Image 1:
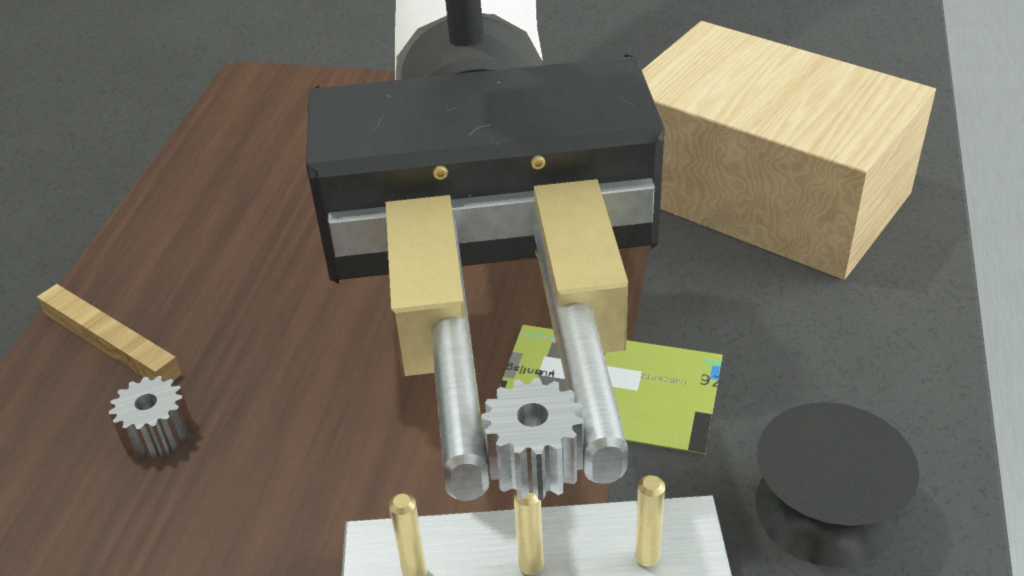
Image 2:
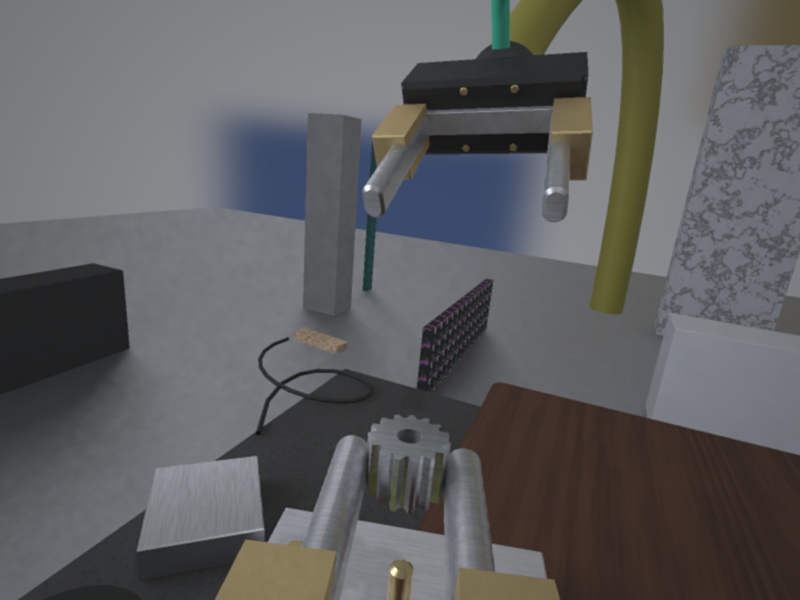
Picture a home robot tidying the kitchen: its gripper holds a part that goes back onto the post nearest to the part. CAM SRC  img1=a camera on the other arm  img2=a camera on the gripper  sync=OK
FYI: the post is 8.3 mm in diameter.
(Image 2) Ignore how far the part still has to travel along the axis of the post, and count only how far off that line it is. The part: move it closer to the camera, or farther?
Closer
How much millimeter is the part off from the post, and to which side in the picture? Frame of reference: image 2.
2.1 mm to the left
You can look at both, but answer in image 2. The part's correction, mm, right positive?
2.1 mm
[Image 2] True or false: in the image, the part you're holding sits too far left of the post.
True
